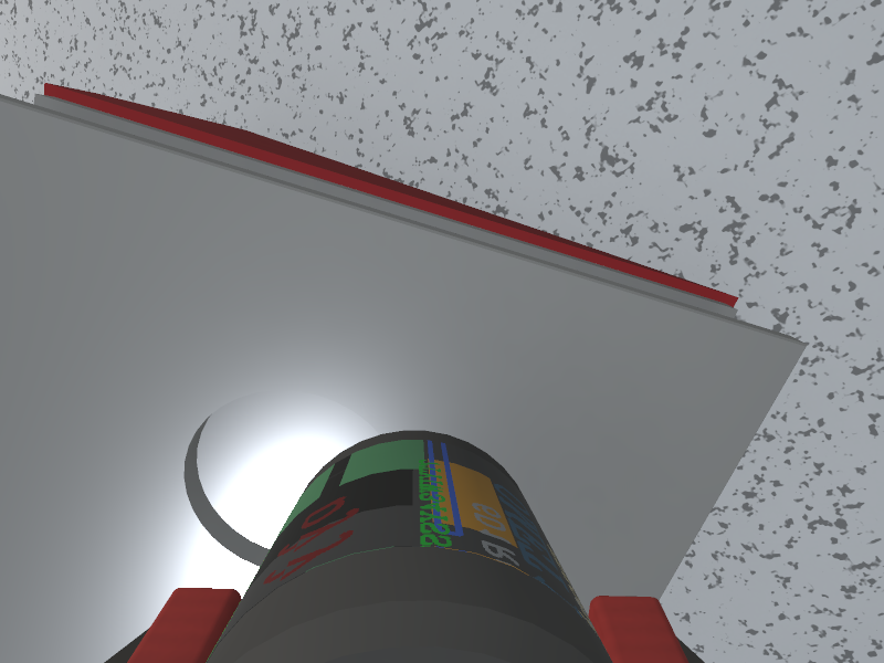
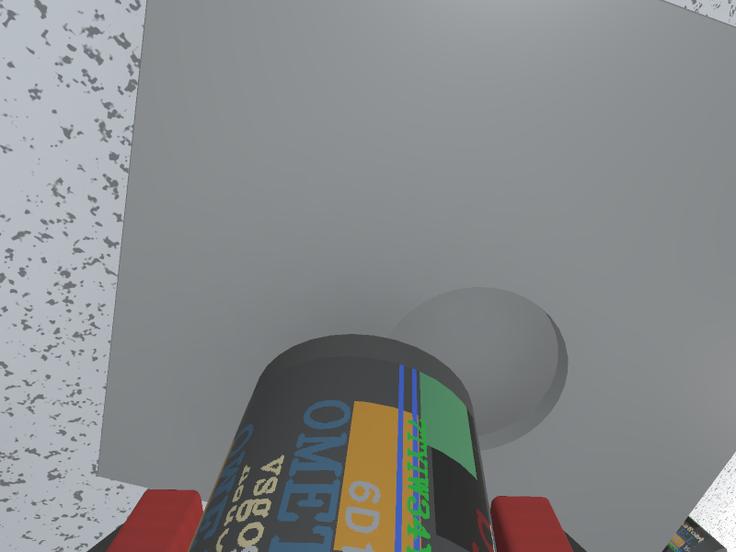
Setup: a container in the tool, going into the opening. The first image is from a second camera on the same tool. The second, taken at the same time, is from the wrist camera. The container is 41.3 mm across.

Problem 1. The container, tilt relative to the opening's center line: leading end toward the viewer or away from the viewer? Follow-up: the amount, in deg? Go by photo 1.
Away, 15 degrees

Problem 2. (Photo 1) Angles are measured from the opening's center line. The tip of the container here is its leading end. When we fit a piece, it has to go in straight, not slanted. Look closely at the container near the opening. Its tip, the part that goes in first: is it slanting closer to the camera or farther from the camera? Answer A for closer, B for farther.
B
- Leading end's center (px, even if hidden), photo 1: (412, 546)
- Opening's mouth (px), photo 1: (293, 489)
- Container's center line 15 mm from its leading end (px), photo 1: (411, 603)
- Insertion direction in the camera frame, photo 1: [0.02, -0.32, 0.95]
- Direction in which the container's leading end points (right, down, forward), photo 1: [-0.05, -0.08, 1.00]
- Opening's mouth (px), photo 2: (472, 375)
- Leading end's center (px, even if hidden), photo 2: (362, 408)
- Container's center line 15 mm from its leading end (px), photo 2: (354, 483)
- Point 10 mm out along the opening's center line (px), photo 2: (483, 402)
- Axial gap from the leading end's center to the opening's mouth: 13.7 mm
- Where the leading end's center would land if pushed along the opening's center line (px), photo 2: (364, 370)
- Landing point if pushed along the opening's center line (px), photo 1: (417, 494)

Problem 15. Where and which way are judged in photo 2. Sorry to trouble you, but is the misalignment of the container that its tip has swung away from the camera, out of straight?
No

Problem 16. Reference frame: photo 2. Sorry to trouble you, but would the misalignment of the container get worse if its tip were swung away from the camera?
No
